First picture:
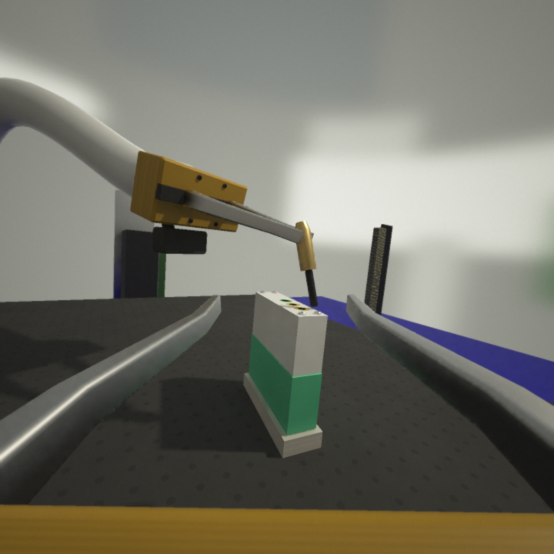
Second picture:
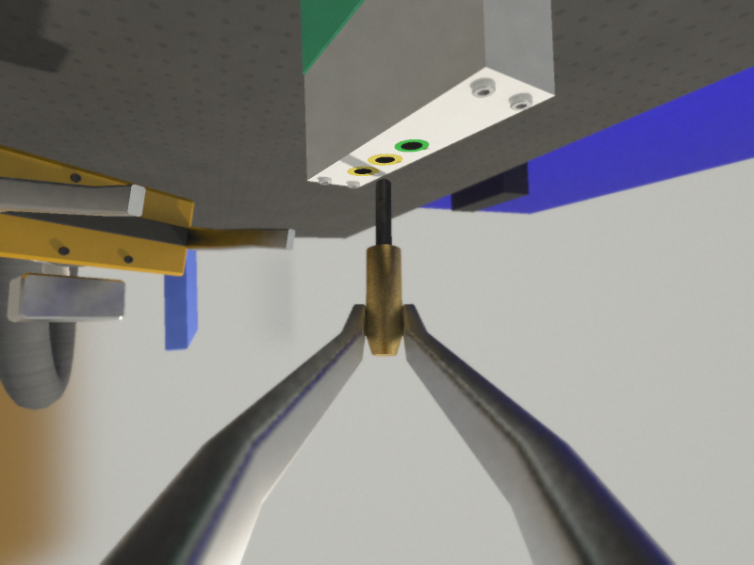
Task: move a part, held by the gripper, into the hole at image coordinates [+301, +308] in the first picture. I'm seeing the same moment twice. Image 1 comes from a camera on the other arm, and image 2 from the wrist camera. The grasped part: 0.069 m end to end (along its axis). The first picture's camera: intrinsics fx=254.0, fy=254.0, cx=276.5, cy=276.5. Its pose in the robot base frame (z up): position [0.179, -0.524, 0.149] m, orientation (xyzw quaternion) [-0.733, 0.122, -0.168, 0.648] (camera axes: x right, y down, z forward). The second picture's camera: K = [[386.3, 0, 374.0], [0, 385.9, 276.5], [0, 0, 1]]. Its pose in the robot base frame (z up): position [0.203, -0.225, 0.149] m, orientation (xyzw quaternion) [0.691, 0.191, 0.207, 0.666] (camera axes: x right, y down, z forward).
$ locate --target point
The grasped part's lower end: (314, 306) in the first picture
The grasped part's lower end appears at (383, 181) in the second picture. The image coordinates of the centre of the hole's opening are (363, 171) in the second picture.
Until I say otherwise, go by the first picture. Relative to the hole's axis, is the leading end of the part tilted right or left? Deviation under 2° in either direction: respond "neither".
right
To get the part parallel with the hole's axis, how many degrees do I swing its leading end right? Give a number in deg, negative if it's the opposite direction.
-15
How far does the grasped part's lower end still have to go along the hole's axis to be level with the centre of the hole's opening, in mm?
2 mm
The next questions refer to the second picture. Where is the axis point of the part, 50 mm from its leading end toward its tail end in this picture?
(384, 301)
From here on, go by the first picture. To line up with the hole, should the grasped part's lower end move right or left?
left
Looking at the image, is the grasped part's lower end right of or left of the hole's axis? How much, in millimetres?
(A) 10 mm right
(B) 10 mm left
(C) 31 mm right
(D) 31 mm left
A
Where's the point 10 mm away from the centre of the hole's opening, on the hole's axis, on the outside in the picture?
(302, 296)
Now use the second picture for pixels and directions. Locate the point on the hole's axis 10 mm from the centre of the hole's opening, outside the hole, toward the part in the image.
(363, 197)
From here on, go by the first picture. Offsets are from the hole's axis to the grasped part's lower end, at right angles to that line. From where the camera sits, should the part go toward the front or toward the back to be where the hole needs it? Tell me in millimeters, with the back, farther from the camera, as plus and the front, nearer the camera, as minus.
-4 mm
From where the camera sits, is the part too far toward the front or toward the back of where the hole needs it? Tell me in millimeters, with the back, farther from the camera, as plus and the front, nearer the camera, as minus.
+4 mm
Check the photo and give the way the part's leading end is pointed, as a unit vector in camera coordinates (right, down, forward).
[0.16, 0.99, -0.02]
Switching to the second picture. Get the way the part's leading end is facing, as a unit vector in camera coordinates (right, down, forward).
[0.00, -0.96, 0.30]
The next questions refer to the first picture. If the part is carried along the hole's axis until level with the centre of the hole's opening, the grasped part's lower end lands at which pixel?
(314, 309)
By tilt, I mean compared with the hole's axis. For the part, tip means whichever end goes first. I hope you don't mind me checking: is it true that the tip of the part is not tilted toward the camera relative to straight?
No
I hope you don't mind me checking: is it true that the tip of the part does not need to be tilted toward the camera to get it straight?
Yes
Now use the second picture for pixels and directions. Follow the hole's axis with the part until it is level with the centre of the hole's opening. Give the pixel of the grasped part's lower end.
(383, 176)
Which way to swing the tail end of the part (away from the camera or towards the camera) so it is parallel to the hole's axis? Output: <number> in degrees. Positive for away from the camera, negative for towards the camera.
16
